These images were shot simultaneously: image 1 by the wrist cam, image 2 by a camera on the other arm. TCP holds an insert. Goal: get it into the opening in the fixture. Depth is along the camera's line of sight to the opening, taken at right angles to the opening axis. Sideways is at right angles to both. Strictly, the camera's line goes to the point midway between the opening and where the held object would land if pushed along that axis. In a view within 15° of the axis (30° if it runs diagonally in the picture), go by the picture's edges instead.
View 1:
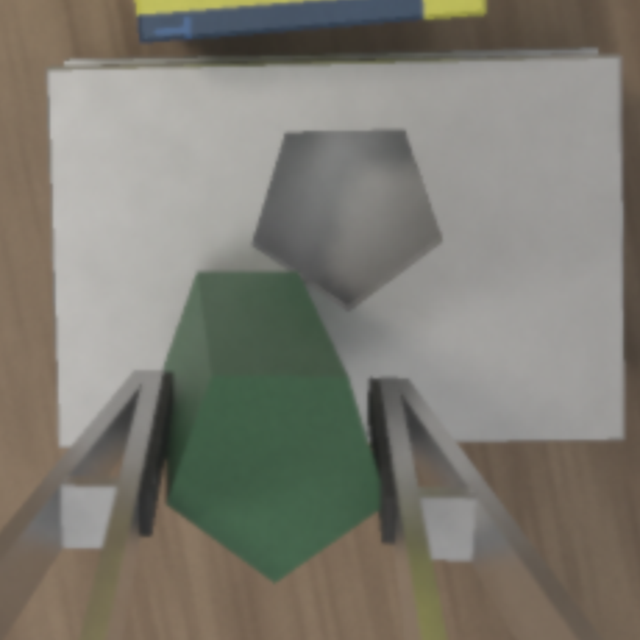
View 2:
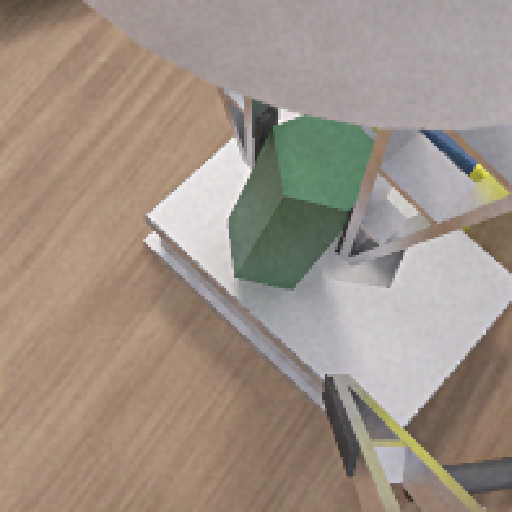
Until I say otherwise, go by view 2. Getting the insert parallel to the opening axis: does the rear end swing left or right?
Left
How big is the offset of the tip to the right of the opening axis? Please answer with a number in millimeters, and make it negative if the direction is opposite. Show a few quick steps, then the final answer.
Tip at (270, 246), opening at (360, 239)
Gap along the axis ≈ 1.1 mm
Pushed straight in, it lands at (269, 248)
Its miss has a component of 78.6 px left
Scale that way ≈ 4.27 px/mm
Offset = 78.6 / 4.27 = 18.4 mm
Answer: -18.4
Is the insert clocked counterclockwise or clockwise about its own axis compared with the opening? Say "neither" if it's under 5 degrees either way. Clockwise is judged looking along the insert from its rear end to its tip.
neither
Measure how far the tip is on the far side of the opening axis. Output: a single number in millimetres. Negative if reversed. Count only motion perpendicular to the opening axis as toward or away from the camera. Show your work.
Tip at (270, 246), opening at (360, 239)
Gap along the axis ≈ 1.1 mm
Pushed straight in, it lands at (269, 248)
Its miss has a component of 46.0 px to the near side
Scale that way ≈ 3.91 px/mm
Offset = 46.0 / 3.91 = 11.8 mm
Answer: -11.8
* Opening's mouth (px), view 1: (346, 212)
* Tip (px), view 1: (246, 340)
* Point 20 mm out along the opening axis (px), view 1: (352, 239)
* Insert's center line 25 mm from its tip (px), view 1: (259, 393)
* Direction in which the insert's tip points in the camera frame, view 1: [-0.06, -0.05, 1.00]
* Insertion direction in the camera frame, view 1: [0.03, -0.06, 1.00]
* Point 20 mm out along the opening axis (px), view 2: (380, 204)
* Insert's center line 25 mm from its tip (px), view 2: (295, 208)
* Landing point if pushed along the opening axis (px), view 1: (246, 338)
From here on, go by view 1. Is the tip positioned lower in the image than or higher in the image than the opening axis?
Lower
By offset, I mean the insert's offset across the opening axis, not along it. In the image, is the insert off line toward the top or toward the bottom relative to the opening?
Toward the bottom
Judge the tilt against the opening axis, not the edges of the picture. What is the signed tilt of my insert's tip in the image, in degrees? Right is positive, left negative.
-5°
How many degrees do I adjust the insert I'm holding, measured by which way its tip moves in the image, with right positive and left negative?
5°
